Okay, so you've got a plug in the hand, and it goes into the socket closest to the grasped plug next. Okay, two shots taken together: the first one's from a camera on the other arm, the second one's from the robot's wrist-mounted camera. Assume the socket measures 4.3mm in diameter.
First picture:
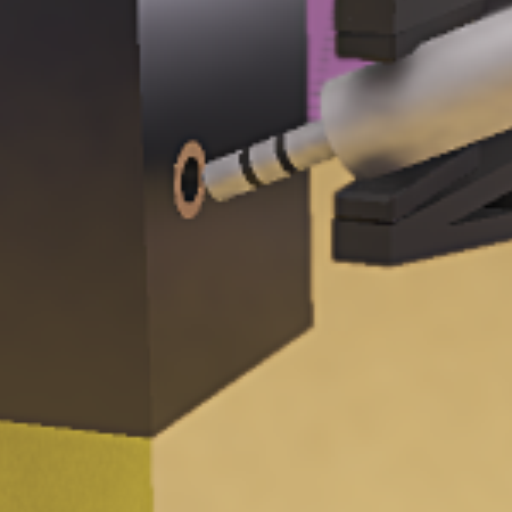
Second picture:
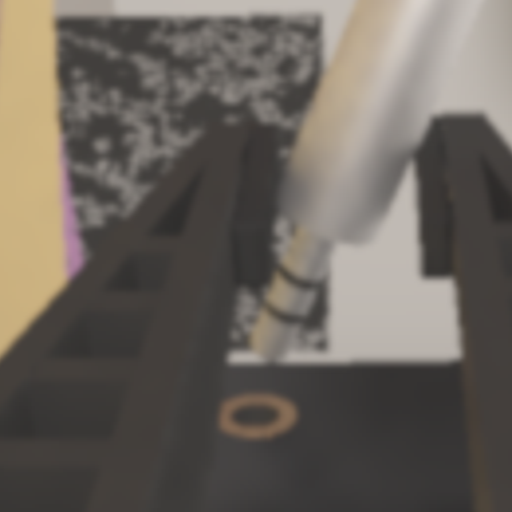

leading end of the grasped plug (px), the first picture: (209, 183)
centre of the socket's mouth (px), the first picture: (190, 180)
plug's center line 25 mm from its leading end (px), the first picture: (465, 85)
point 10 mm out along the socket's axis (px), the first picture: (295, 187)
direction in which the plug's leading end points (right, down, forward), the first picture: [-0.75, 0.31, 0.59]
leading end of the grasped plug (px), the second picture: (266, 353)
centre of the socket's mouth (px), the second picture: (255, 415)
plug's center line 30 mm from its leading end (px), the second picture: (399, 44)
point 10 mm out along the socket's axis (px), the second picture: (249, 310)
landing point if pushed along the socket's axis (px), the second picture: (268, 391)
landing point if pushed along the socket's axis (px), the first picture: (170, 181)
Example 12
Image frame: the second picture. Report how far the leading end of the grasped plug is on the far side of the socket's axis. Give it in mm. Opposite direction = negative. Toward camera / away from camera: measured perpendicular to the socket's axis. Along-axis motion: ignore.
4.1
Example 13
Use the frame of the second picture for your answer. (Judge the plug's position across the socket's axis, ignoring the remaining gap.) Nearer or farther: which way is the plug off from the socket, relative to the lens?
Farther
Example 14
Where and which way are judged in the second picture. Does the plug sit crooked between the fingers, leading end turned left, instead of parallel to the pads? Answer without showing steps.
yes
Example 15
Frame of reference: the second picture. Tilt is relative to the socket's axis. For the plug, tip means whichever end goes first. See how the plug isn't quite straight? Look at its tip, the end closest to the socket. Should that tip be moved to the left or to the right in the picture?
Right
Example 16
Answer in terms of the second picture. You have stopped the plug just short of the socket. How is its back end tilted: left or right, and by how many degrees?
Right, 23°
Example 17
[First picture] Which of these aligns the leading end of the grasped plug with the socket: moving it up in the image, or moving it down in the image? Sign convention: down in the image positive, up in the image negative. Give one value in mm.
-0.2
